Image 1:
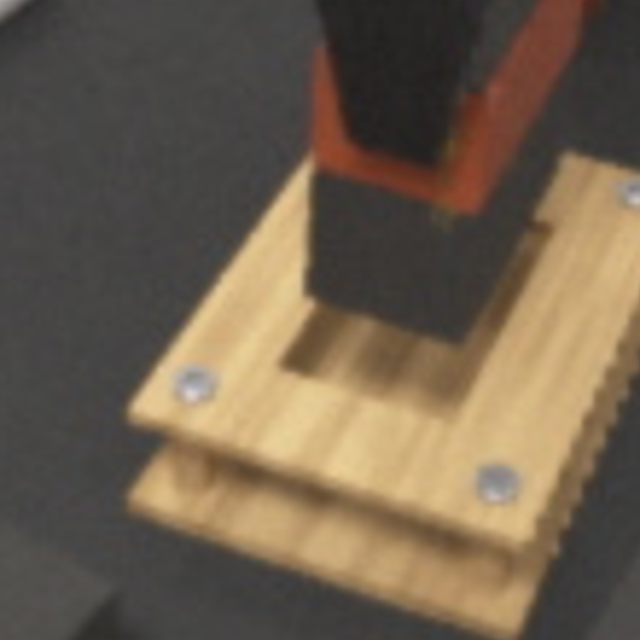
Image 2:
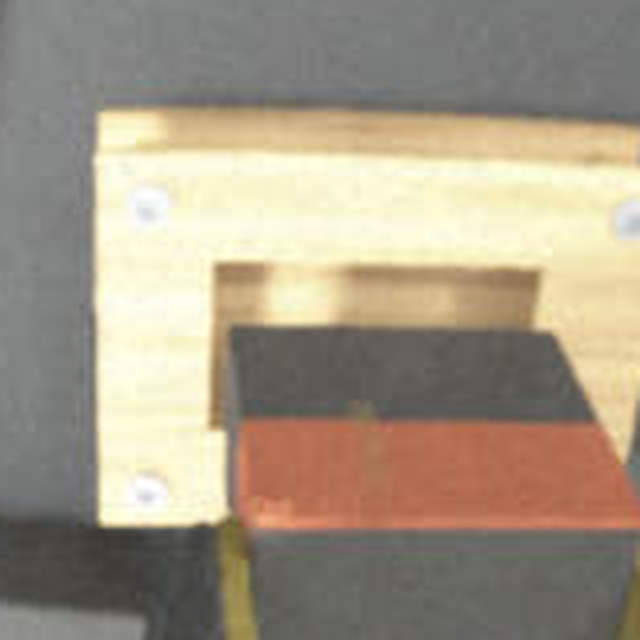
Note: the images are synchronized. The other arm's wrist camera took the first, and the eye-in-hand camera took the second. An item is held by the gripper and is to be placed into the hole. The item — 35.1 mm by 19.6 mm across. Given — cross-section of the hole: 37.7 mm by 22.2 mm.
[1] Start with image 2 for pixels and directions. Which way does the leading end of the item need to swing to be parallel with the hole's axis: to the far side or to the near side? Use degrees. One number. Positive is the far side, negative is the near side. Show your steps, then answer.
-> Leading end at (385, 402)
30 mm back along its center line: (432, 570)
If it were straight, that would be at (432, 567)
The difference has a component of 2.7 px to the far side
At about 8.51 px/mm, that's 2.7 / 8.51 = 0.3 mm
Its rear end leans asin(0.3 / 30) = 1° that way, so its leading end points to the near side
So: +1
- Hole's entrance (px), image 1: (422, 293)
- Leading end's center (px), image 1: (437, 233)
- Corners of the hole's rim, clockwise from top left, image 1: (396, 178), (557, 225), (452, 424), (274, 367)
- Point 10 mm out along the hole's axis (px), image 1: (427, 229)
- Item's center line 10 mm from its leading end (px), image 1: (443, 167)
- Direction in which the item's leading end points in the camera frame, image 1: [-0.09, 0.87, 0.48]
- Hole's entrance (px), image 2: (372, 350)
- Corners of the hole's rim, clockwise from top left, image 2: (211, 259), (543, 267), (517, 434), (206, 431)
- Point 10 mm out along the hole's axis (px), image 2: (386, 393)
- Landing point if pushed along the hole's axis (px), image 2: (372, 359)
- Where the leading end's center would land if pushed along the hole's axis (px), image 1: (432, 295)
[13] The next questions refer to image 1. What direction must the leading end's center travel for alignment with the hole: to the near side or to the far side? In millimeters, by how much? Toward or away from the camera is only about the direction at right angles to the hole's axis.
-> Far side, 0.3 mm
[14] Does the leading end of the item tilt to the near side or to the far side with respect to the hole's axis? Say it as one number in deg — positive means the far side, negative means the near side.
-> 0
